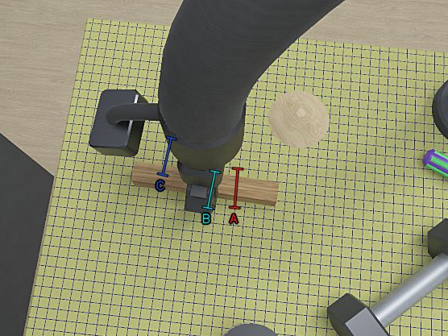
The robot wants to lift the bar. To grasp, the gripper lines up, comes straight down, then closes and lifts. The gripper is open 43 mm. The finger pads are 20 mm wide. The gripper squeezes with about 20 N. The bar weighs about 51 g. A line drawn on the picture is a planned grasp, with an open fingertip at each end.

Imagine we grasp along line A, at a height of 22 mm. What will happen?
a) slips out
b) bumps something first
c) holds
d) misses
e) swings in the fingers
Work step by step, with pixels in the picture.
Open fingertips: (234, 207) and (237, 168)
Way in: clear.
The fingers overlap it by 3 mm from their tips.
Width at the pads: 22 mm
Once gripped, the pads press on it head-on.
Weight: about 51 g
Center of mass: (205, 184), 34 mm horizontally from the middle of where it's gripped
The pads can hold that.
Answer: c
